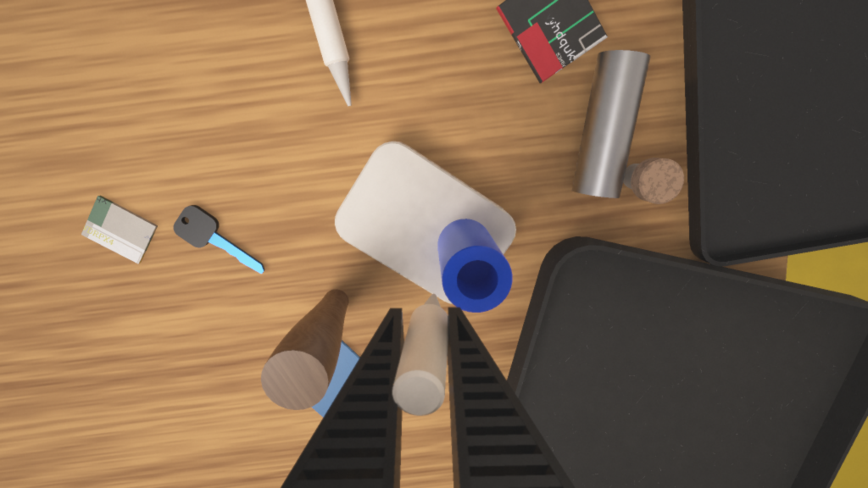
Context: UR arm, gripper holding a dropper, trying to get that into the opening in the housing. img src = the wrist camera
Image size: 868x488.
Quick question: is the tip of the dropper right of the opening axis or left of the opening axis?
left

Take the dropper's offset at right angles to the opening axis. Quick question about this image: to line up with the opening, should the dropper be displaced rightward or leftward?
It should be displaced rightward.

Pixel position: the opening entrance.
[477, 280]

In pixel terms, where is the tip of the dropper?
[433, 296]

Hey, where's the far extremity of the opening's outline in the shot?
[481, 299]

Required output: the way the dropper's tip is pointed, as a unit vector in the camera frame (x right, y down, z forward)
[0.06, -0.27, 0.96]

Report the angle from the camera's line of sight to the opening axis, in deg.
20°

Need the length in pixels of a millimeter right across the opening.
2.6

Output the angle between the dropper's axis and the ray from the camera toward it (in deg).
23°

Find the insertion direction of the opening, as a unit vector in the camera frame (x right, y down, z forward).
[-0.02, -0.24, 0.97]

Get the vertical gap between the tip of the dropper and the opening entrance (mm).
13.7 mm

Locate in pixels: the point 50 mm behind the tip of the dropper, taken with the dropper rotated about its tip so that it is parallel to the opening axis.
[438, 368]

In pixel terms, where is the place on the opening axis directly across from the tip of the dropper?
[481, 292]

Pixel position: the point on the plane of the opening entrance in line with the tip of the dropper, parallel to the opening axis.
[432, 283]
